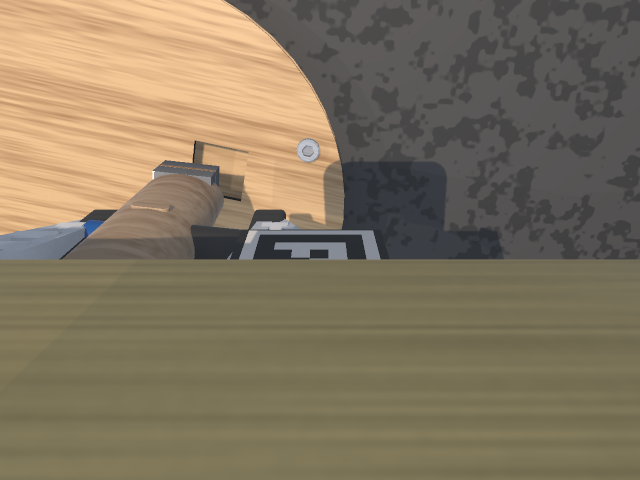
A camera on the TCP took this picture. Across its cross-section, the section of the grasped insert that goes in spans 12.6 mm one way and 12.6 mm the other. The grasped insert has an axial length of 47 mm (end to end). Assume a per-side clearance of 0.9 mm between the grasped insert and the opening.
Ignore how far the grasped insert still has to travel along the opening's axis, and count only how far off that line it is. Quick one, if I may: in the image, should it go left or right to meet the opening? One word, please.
right
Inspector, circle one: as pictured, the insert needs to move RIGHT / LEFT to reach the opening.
Right
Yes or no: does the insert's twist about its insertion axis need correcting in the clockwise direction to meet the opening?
Yes
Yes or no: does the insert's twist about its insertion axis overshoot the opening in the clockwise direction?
No
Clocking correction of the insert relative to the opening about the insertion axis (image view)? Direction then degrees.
CW 6 deg
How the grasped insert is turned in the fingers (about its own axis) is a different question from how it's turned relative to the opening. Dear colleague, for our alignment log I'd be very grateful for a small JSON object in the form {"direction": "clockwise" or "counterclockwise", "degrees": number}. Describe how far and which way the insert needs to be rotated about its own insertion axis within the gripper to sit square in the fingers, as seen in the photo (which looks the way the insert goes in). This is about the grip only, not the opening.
{"direction": "counterclockwise", "degrees": 7}
